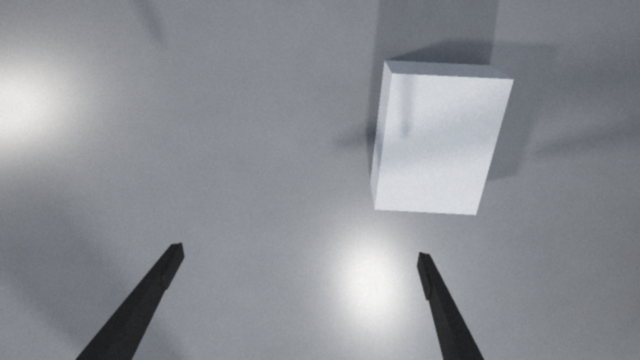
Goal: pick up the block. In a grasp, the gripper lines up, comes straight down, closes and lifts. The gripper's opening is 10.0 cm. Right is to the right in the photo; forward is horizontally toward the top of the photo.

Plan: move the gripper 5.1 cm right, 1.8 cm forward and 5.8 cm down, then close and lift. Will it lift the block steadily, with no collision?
Yes.

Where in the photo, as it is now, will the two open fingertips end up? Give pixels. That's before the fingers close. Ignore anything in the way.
(309, 157) and (497, 163)

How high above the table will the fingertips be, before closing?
0.9 cm

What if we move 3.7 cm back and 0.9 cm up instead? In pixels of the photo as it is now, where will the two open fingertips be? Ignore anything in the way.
(190, 326) and (411, 336)

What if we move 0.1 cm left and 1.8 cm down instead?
(194, 225) and (408, 233)

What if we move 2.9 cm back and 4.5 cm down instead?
(220, 240) and (396, 246)

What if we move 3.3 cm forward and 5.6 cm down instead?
(210, 131) and (404, 137)
